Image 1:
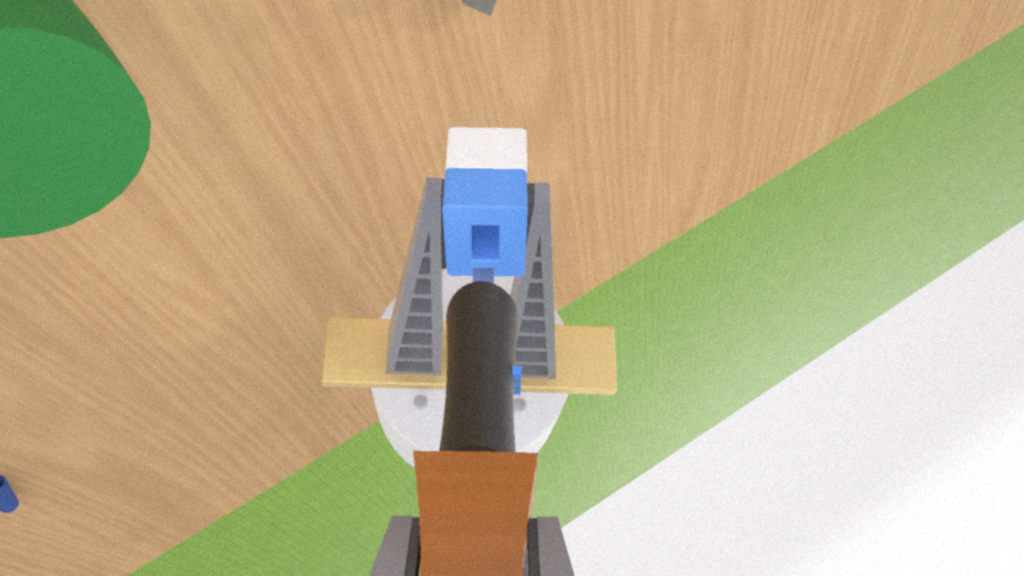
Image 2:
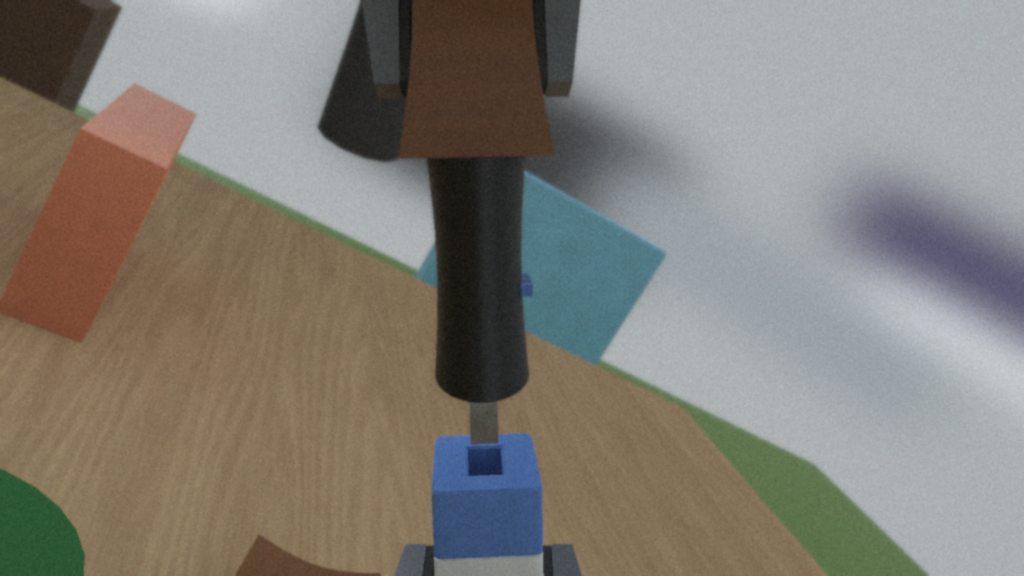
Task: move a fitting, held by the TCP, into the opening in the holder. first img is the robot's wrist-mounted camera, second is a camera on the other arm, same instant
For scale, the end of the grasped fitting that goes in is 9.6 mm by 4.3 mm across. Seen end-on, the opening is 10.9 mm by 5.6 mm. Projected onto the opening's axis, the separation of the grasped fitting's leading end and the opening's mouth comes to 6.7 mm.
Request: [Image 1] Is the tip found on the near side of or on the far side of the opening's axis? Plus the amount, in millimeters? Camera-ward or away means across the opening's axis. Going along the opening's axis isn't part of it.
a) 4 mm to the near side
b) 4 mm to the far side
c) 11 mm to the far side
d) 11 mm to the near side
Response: b
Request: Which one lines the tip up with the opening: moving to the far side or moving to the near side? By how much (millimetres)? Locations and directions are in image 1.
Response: near side, 4 mm
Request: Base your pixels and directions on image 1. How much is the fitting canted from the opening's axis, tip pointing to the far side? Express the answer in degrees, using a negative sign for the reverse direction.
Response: -1
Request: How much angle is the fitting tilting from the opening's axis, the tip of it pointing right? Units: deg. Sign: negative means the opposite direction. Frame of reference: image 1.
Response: 0
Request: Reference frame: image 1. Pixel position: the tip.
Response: (483, 281)
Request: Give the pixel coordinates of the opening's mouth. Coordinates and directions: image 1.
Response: (485, 243)
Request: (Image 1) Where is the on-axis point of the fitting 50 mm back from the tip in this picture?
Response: (475, 512)
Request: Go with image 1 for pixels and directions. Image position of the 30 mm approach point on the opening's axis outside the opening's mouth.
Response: (481, 364)
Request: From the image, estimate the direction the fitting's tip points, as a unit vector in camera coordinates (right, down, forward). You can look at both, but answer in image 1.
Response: [0.01, -0.79, 0.61]
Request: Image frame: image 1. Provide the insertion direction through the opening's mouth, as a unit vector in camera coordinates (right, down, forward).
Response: [0.00, -0.78, 0.62]
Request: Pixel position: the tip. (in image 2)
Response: (483, 431)
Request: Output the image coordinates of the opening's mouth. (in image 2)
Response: (485, 459)
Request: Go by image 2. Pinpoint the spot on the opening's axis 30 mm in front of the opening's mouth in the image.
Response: (481, 281)
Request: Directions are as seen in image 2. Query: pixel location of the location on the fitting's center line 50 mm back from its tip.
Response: (474, 108)
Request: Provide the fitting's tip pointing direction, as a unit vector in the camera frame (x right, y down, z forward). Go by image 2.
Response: [0.02, 0.97, 0.23]
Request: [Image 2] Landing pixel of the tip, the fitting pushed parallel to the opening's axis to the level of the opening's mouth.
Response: (484, 471)
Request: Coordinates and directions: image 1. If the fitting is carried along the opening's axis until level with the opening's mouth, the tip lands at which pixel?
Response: (484, 257)
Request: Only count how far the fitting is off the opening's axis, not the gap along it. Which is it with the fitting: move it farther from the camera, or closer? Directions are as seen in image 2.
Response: Move it farther from the camera, 4 mm.
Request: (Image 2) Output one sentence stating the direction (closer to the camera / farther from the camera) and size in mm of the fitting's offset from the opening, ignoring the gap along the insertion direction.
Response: The fitting is 4 mm closer to the camera.
